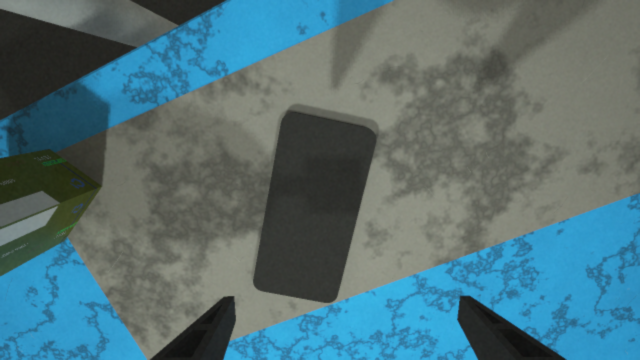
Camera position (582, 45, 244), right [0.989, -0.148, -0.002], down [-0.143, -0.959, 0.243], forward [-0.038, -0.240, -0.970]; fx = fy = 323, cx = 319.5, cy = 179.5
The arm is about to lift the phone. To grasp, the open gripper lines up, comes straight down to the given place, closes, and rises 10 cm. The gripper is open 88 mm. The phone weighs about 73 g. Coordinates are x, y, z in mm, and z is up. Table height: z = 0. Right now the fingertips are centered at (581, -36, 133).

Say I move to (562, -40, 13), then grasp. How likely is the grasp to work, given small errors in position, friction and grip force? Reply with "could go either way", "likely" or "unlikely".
unlikely

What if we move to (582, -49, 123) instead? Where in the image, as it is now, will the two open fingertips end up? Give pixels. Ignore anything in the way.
(251, 319) and (453, 318)

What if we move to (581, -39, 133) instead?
(237, 316) and (458, 315)

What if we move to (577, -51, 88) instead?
(255, 281) and (417, 281)

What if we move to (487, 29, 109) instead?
(3, 171) and (208, 170)

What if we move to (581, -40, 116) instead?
(246, 292) and (443, 292)

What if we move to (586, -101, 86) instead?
(288, 352) and (439, 351)

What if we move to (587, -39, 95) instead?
(267, 265) and (440, 265)

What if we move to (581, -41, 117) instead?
(246, 296) and (444, 295)
